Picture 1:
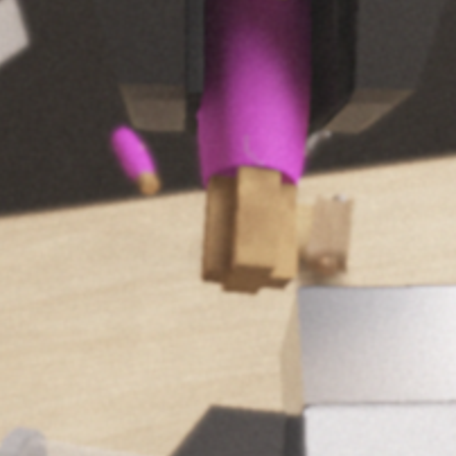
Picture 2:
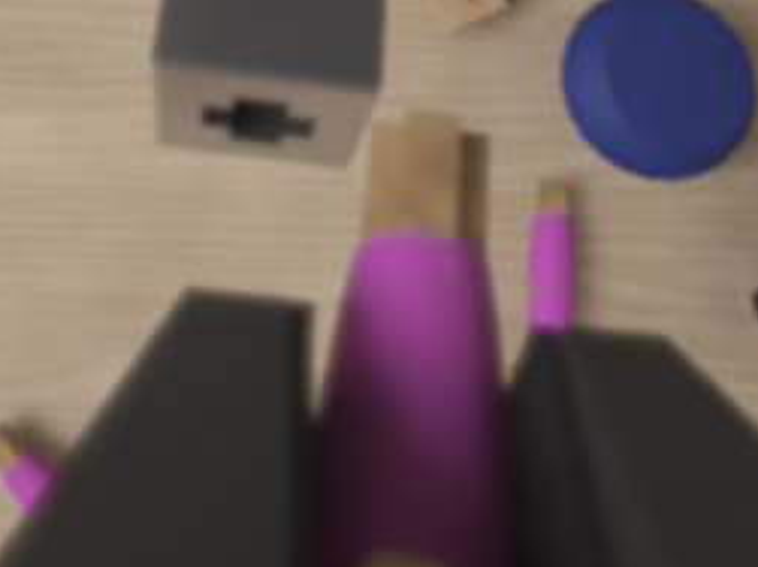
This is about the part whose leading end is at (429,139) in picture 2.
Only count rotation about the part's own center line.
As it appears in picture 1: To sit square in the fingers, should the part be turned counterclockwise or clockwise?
counterclockwise
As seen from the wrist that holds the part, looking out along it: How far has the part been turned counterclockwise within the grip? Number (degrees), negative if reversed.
7
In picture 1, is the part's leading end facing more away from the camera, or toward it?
toward
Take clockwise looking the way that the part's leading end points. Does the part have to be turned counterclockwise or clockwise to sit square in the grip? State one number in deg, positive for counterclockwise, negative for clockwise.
-7
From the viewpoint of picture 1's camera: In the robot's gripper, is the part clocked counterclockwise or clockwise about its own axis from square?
clockwise
